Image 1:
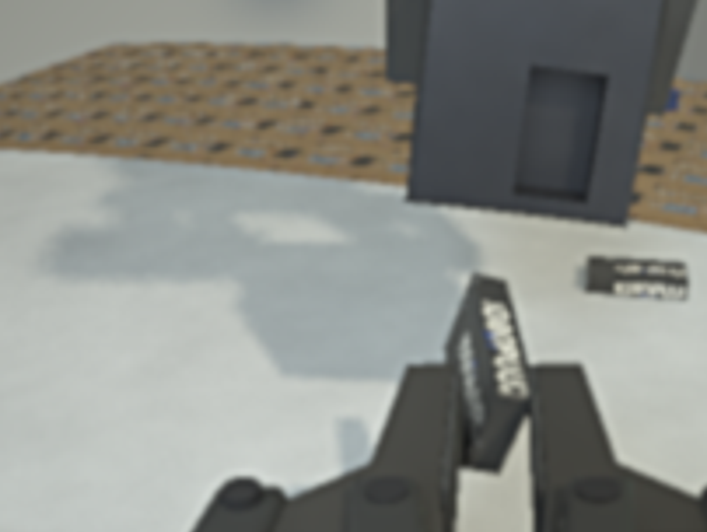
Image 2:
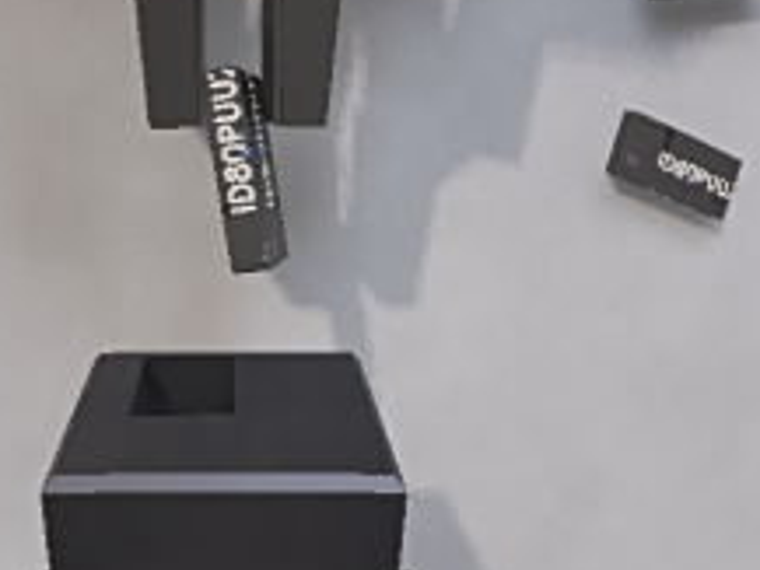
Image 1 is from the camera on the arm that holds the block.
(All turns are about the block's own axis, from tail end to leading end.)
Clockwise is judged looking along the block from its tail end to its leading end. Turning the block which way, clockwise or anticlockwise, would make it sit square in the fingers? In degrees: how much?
Anticlockwise, 20°
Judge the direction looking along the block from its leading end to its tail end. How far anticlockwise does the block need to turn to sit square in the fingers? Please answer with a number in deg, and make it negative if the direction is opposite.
-20
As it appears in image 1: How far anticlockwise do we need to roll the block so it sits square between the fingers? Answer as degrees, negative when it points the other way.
+20
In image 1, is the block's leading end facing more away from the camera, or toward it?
Away
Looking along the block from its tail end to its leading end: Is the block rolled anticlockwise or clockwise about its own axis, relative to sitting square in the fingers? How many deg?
Clockwise, 20°
